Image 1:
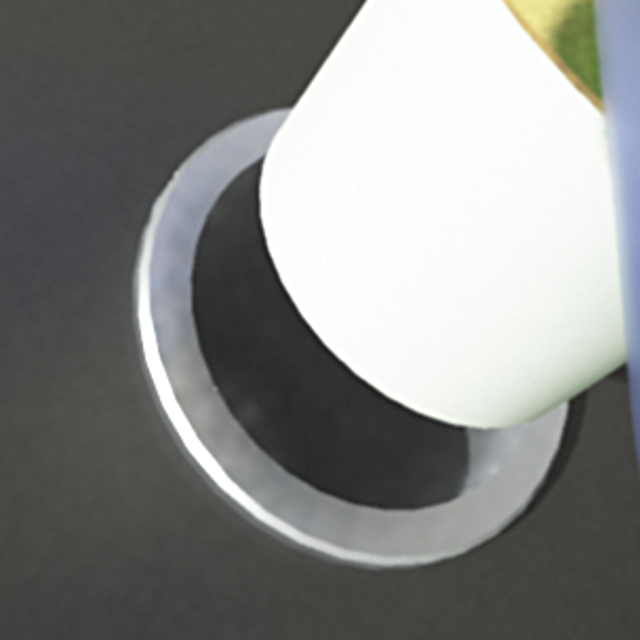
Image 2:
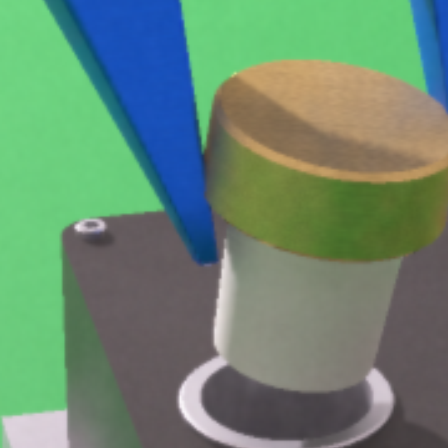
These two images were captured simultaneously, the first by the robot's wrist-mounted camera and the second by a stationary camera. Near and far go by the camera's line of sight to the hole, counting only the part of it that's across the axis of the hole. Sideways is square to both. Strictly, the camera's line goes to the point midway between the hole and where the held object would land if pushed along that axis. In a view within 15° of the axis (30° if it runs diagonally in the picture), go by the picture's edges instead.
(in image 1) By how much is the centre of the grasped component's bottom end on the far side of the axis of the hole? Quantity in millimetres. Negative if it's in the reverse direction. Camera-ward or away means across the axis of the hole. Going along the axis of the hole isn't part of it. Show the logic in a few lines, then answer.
Image 1: leading end at [437, 246], hole at [378, 310]
Image 2: leading end at [293, 348], hole at [286, 395]
Let g be the gap along the axis, d the offset away from image 1's camera, and s the offset downward in image 1
s ≈ -0.9 mm
In image 1 it looks 5.5 mm out along the axis: 0.6 g + 0.8 d + 0.01 s = 5.5
In image 2 it looks 7.3 mm out along the axis: 0.86 g - 0.28 d - 0.42 s = 7.3
Solving: g = 8.3 mm, d = 0.7 mm
Final answer: +0.7
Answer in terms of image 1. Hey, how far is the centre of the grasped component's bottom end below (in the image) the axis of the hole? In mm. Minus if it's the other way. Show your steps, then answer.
Leading end at [437, 246], hole at [378, 310]
Gap along the axis ≈ 8.2 mm
Pushed straight in, it lands at [377, 295]
Its miss has a component of 12.7 px toward the top of the picture
Scale that way ≈ 14.45 px/mm
Offset = 12.7 / 14.45 = 0.9 mm
Final answer: -0.9
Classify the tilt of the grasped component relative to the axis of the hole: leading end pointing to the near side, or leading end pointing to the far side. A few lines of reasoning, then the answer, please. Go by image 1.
If it were straight, the grasped component would be seen about 41° from end-on
It's seen about 49° from end-on
Its back end leans 49 - 41 = 8° to the far side, so its leading end points to the near side
Final answer: near side
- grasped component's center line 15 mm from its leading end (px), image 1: [580, 104]
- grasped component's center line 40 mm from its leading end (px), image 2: [338, 118]
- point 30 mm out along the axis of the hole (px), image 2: [287, 223]
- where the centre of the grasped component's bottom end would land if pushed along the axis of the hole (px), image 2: [293, 394]
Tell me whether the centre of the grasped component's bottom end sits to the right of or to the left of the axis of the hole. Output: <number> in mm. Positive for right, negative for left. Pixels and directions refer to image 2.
+1.0
